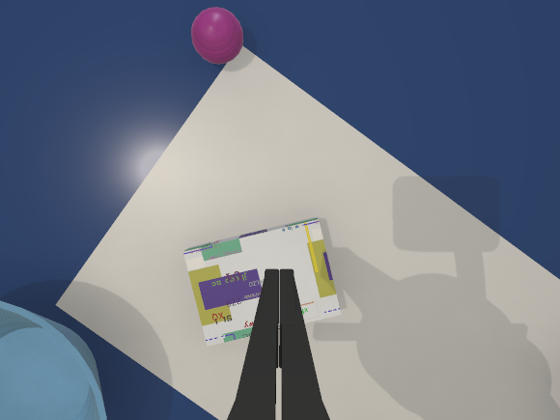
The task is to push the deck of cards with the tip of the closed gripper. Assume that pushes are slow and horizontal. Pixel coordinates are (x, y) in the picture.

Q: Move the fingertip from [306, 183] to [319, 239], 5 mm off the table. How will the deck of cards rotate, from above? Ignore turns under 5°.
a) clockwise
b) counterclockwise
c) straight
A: a

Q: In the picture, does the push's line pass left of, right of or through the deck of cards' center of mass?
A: Right of it

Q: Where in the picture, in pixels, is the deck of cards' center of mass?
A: [263, 279]

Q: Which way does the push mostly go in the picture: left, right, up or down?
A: down
